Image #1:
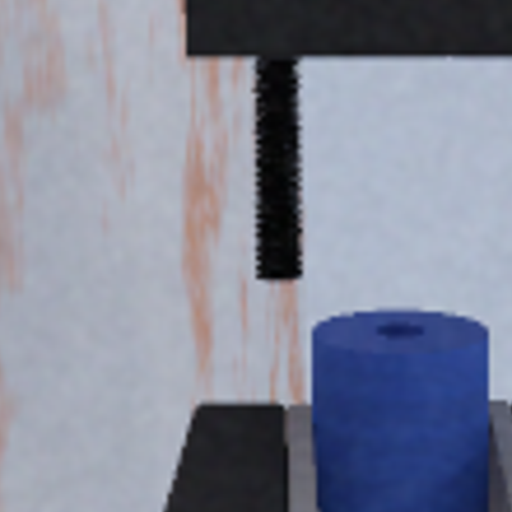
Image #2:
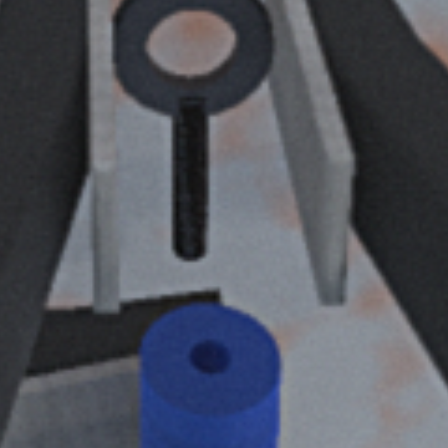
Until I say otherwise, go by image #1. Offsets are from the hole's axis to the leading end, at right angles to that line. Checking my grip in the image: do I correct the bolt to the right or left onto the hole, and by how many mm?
Right, 10 mm
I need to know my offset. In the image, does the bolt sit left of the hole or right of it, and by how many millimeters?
Left of it, 10 mm
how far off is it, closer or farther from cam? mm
closer, 2 mm
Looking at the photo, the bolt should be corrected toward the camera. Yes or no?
No
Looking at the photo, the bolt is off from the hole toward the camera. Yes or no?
Yes
